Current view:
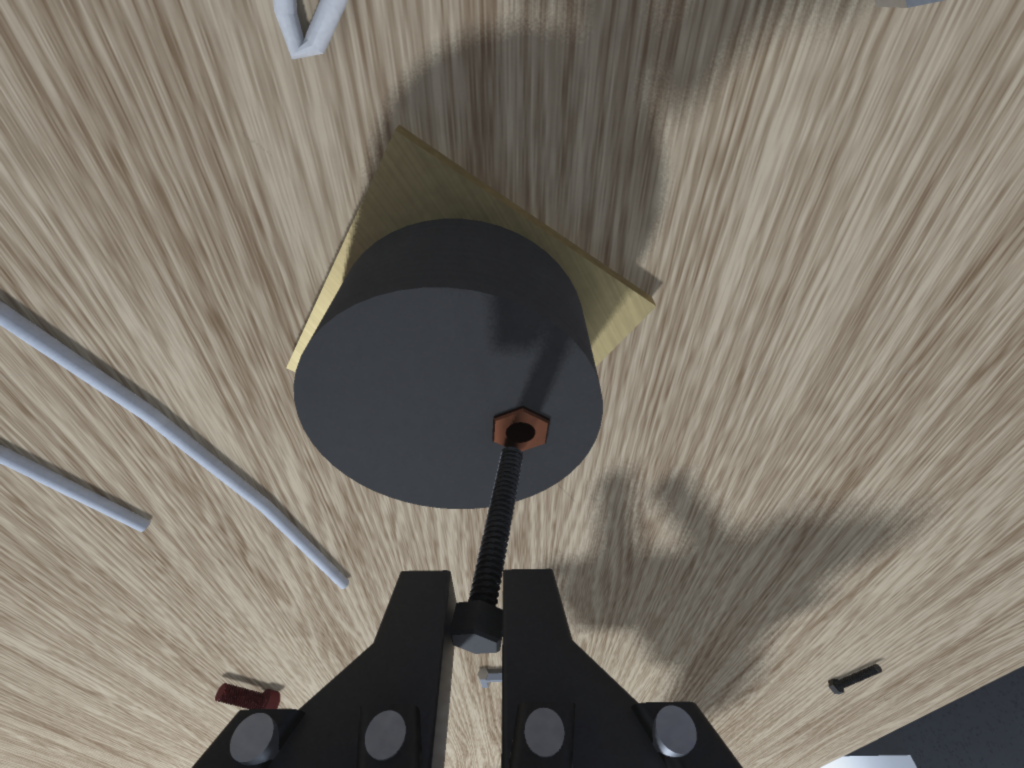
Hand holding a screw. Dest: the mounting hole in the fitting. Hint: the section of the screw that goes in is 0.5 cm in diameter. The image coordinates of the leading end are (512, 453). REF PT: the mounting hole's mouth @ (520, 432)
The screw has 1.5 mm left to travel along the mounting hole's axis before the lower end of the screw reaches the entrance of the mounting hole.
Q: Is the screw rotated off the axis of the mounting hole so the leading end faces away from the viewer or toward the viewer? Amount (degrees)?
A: Away, 0.4°
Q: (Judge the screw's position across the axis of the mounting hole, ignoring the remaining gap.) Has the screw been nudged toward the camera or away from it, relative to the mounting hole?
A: Away from it
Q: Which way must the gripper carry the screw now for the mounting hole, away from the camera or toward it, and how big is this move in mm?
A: Toward the camera, 4.9 mm.
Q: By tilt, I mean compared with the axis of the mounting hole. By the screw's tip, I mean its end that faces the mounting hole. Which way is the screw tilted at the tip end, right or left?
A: Right
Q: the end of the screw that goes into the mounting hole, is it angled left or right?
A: right
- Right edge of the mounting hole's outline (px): (535, 432)
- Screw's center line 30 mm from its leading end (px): (485, 589)
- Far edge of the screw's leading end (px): (512, 460)
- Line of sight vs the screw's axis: 49.6°
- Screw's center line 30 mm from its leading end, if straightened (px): (513, 591)
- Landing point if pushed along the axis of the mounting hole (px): (512, 448)
